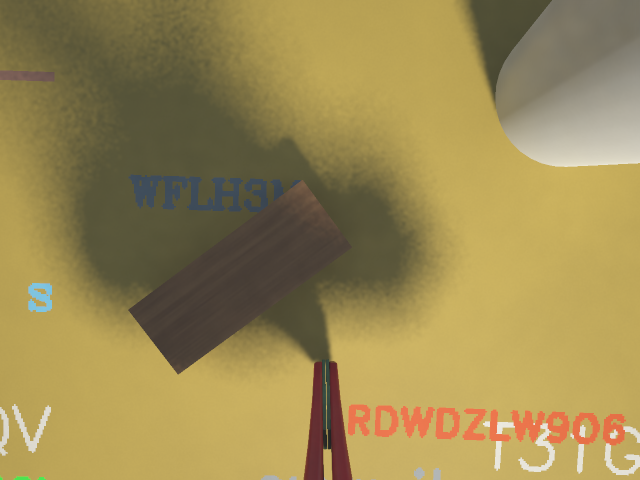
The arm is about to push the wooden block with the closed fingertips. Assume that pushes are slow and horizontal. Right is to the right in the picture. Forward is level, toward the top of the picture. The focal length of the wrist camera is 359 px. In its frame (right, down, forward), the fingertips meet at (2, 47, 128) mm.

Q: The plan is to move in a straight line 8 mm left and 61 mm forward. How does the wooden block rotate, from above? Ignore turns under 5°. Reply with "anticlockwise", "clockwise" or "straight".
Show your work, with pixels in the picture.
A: The push goes from (325, 370) to (302, 198).
In the picture, it goes mostly up.
The center of mass is at (245, 274).
The push's line passes right of the center of mass.
Pushing up, right of the center of mass, turns it counterclockwise.
Answer: anticlockwise

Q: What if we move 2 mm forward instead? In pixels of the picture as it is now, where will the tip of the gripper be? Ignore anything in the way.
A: (325, 363)

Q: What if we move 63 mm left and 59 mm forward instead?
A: (146, 205)

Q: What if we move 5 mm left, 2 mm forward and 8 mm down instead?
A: (311, 356)
